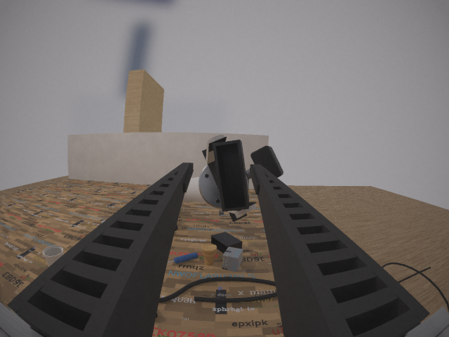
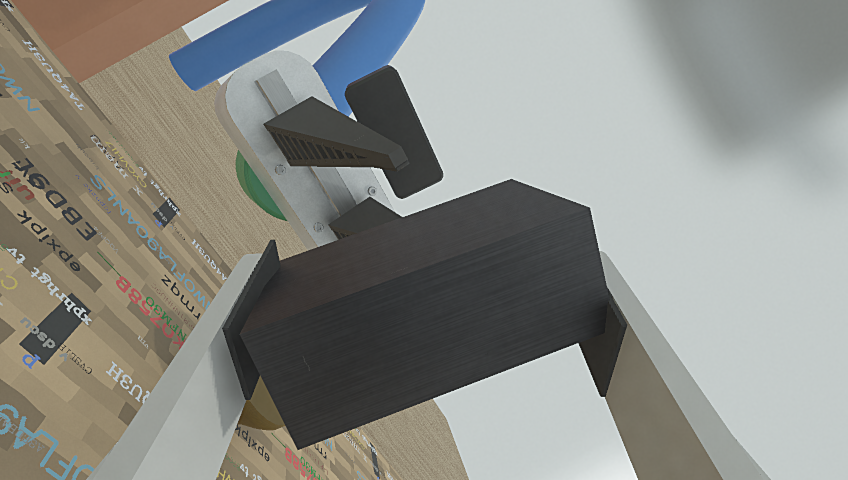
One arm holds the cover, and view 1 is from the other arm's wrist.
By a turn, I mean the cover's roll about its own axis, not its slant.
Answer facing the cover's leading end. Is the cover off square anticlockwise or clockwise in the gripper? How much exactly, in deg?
Clockwise, 17 degrees
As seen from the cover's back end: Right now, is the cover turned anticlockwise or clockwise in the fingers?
Anticlockwise
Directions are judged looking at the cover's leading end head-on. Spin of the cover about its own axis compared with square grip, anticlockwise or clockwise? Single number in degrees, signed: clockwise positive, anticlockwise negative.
17
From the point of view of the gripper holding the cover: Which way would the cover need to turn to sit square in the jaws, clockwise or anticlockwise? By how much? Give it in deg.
Clockwise, 17 degrees
